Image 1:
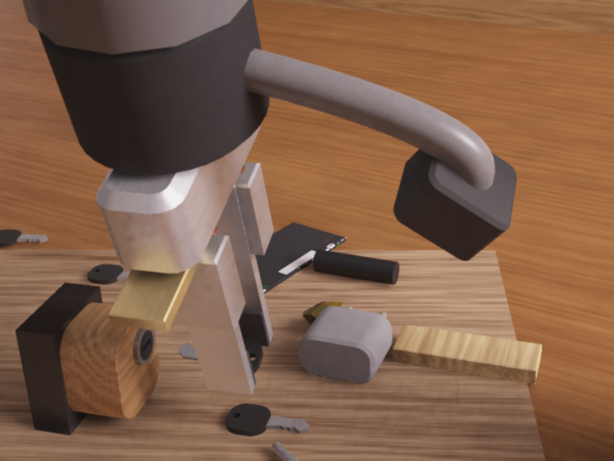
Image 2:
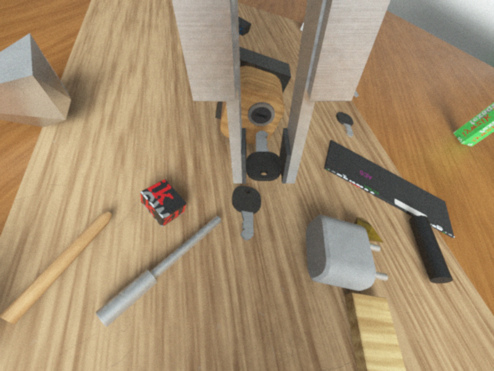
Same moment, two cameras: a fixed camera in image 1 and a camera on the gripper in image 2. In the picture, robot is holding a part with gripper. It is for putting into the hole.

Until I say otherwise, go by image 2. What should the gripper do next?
Twist the part 19 degrees clockwise, as seen from its rear end. Then slide it straight in.
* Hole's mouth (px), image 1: (146, 345)
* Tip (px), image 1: (179, 349)
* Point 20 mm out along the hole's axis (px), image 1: (186, 350)
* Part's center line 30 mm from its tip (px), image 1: (241, 357)
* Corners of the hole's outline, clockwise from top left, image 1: (150, 338), (150, 342), (142, 352), (142, 347)
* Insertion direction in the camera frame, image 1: [-0.96, -0.09, 0.26]
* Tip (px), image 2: (262, 131)
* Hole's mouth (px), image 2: (261, 115)
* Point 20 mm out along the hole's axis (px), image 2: (262, 135)
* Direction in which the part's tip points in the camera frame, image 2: [0.00, -0.80, 0.61]
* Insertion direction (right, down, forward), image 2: [0.00, -0.80, 0.61]
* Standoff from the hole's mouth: 16.7 mm
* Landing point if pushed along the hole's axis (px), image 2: (261, 115)
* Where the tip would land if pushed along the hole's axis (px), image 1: (146, 345)
